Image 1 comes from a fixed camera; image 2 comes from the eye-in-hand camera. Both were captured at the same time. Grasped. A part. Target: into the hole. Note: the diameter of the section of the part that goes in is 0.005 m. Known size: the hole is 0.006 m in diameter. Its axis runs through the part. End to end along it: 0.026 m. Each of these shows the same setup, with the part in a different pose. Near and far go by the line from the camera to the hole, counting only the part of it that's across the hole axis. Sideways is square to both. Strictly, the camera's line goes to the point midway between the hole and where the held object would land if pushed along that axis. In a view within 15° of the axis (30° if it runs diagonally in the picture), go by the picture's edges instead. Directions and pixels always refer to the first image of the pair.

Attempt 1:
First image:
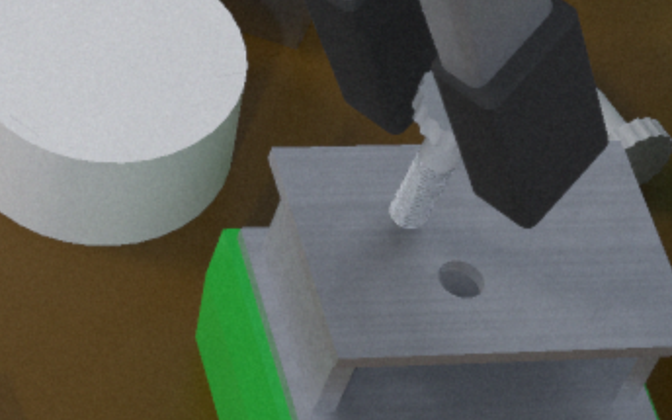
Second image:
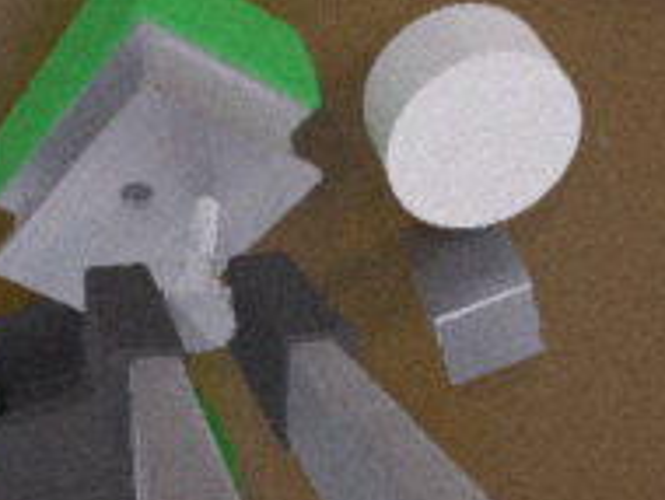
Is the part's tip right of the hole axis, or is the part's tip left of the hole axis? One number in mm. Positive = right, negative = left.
-9.5
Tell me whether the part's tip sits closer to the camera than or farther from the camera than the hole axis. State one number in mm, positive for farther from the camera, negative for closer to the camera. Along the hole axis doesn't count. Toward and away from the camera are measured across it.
5.0
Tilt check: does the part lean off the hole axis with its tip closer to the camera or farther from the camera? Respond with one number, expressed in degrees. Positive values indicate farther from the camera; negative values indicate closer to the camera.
9.0

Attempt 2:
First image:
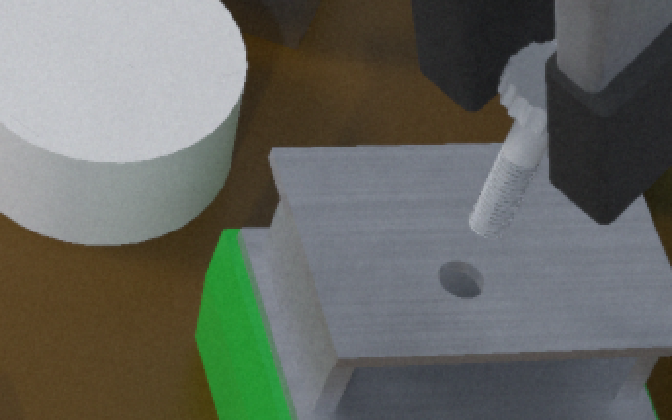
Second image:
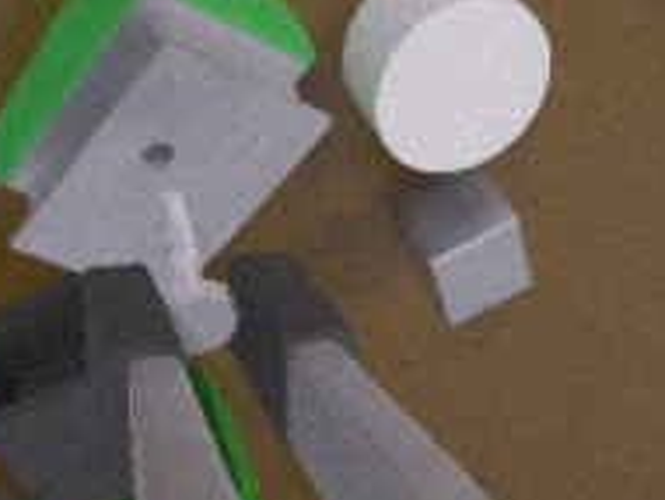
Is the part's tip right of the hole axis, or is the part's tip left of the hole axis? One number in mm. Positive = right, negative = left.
0.0
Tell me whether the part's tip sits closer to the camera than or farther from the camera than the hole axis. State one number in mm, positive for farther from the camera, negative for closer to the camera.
0.0
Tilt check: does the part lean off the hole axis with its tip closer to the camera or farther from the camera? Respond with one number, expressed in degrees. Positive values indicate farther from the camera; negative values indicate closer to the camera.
0.0

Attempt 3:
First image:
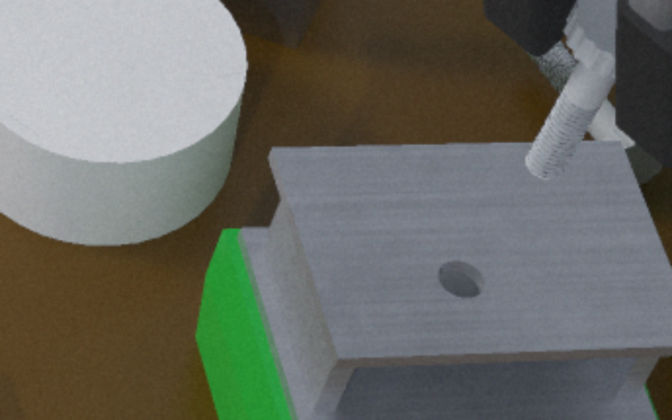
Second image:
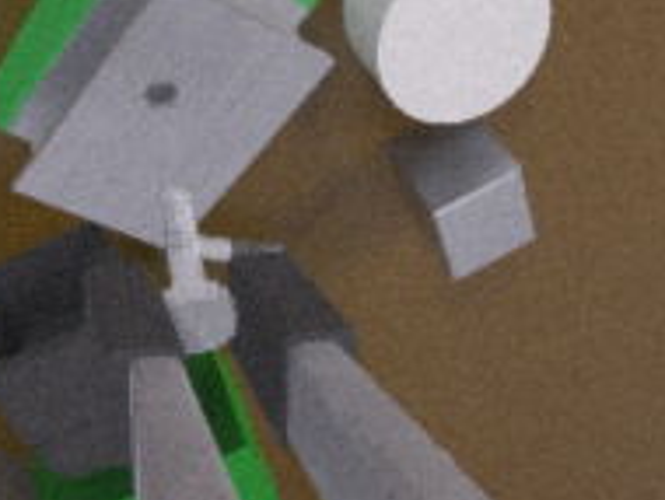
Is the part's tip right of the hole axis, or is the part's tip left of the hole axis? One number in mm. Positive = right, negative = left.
3.0
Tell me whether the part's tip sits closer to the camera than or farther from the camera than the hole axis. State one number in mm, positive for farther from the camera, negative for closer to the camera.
7.1
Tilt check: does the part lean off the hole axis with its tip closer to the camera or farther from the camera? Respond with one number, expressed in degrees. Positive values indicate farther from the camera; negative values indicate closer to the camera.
0.9

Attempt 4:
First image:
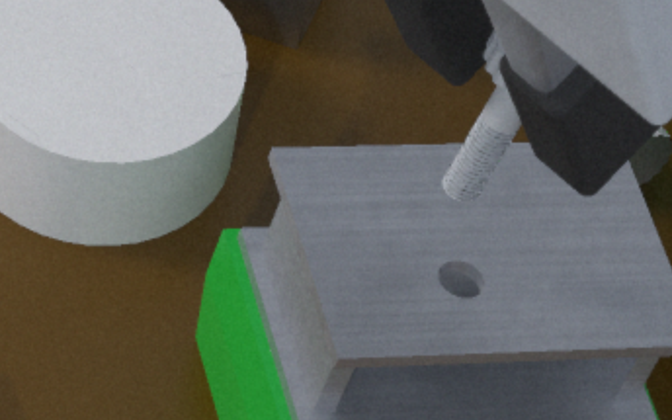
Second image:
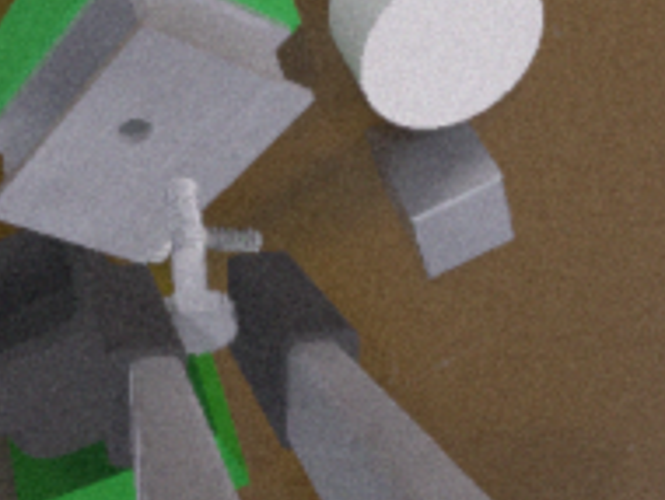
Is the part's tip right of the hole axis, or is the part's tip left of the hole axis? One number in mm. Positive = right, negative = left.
-4.9
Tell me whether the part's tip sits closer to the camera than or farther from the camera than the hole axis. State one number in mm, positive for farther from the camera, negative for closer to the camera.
3.4
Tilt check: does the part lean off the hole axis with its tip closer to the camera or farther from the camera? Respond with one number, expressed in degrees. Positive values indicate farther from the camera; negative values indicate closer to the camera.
0.3
